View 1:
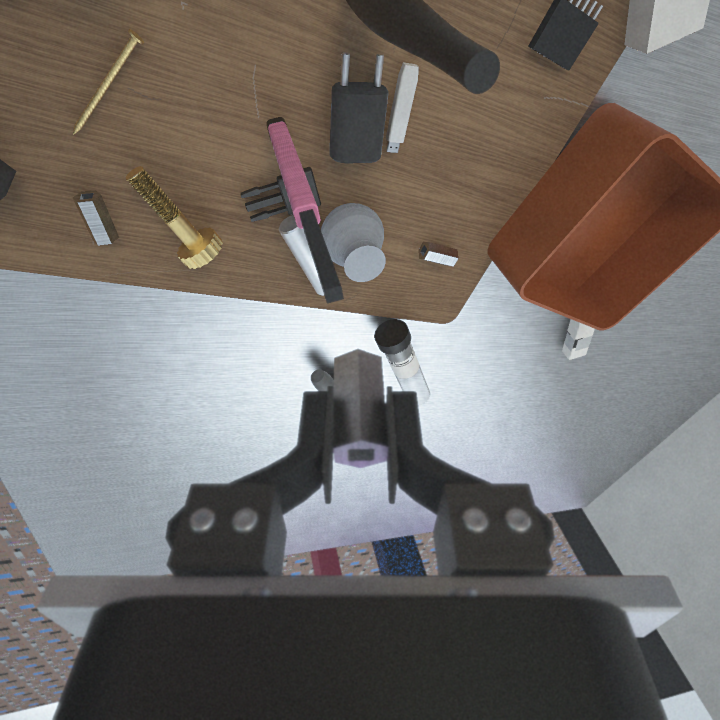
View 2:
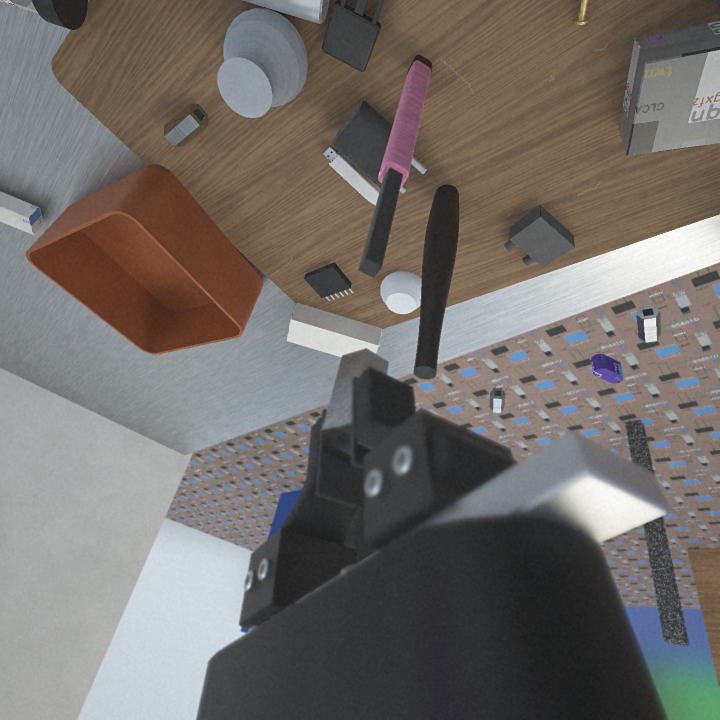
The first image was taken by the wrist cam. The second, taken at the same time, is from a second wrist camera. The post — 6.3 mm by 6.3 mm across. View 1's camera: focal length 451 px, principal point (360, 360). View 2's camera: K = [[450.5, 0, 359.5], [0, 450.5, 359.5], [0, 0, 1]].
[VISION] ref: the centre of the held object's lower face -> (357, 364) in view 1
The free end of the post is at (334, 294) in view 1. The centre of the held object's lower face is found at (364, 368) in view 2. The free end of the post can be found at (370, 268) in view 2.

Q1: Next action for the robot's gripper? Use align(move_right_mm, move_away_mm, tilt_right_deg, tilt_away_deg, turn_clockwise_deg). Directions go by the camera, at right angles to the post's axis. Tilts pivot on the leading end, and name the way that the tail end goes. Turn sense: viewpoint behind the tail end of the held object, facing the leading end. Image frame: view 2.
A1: align(-5.5, -1.1, 0, 14, -7)
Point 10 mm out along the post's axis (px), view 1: (340, 312)
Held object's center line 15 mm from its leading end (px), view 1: (359, 409)
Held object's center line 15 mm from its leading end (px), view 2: (357, 405)
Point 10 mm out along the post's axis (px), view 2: (364, 289)
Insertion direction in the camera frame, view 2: [0.18, -0.80, 0.58]
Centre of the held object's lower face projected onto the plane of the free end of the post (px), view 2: (385, 274)
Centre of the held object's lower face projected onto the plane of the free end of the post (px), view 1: (329, 282)
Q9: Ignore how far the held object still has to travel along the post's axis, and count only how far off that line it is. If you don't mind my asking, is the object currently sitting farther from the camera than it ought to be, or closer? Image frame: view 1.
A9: closer
